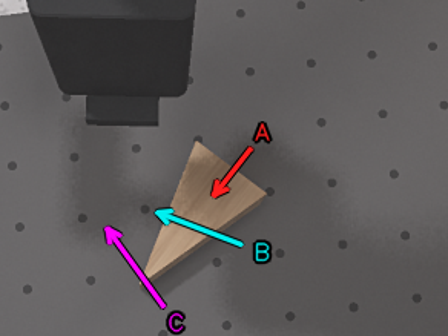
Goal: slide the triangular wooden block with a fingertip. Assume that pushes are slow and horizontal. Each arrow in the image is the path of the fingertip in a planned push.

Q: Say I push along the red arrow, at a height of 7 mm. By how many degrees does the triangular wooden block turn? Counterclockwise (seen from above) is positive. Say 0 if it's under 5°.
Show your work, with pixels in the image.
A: The push goes from (250, 149) to (214, 194).
In the image, it goes mostly down.
The center of mass is at (199, 211).
The push's line passes through the center of mass.
Pushing down, through the center of mass, slides it with almost no turn.
Answer: 0
